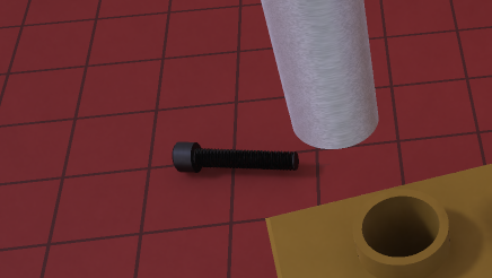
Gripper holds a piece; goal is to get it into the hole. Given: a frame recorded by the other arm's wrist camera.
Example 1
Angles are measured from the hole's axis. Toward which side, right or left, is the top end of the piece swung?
right
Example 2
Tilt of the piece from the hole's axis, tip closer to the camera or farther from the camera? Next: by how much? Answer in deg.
Closer, 4°
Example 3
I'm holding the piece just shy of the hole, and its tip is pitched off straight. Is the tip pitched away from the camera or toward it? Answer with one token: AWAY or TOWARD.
TOWARD
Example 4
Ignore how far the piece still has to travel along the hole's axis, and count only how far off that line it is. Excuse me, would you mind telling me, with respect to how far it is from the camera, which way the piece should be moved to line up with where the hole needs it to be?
Nearer the camera
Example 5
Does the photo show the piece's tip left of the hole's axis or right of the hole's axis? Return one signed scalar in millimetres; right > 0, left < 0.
-9.5
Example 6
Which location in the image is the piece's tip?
[335, 120]
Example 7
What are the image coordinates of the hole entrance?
[400, 225]
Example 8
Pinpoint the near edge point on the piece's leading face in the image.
[340, 148]
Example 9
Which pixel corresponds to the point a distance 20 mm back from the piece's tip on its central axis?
[319, 33]
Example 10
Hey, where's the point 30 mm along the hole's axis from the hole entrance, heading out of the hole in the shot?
[386, 132]
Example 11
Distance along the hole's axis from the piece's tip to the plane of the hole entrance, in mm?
27.6 mm
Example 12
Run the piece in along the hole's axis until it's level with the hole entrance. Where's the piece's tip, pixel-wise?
[355, 206]
